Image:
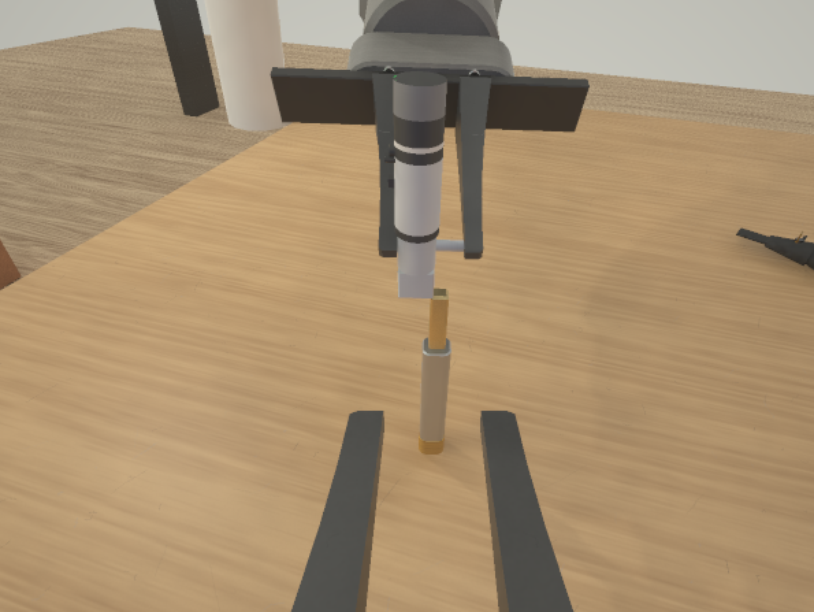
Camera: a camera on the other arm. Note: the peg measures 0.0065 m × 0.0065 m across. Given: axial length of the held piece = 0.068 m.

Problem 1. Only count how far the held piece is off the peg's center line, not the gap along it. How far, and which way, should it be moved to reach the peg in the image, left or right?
8.5 mm right
